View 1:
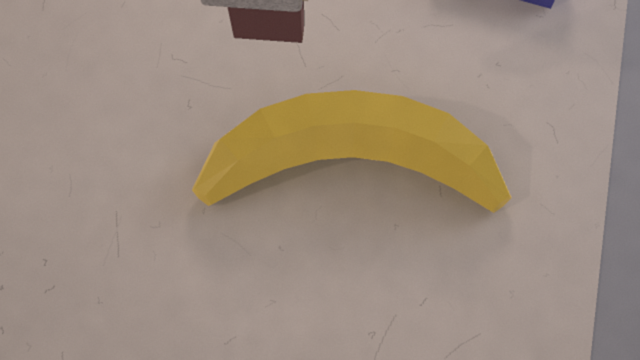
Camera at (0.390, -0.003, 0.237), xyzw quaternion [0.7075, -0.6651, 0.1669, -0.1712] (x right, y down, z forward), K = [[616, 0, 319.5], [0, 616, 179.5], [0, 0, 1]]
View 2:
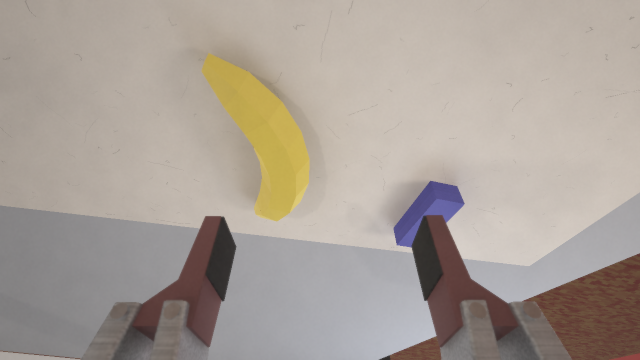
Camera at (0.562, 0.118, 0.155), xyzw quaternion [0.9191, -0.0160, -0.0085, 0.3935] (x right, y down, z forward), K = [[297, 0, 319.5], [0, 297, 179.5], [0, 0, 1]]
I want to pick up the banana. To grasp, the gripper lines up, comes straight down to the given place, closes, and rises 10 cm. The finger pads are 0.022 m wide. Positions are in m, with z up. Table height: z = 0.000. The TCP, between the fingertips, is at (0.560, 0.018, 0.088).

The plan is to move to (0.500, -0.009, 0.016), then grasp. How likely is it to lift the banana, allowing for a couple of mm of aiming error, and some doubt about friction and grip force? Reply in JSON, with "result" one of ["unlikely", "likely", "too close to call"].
{"result": "unlikely"}

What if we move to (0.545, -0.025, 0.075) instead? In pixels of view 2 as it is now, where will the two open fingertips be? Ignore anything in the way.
(230, 257) and (368, 256)

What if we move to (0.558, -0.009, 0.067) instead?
(250, 227) and (394, 226)
